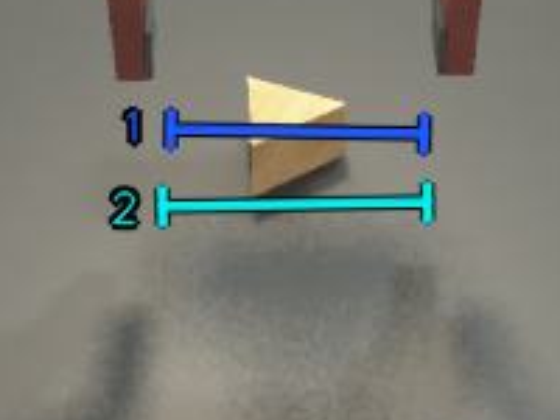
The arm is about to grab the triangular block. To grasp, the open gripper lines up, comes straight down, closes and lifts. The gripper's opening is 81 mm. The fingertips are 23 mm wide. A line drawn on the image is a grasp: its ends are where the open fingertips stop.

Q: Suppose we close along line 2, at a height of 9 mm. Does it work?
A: No
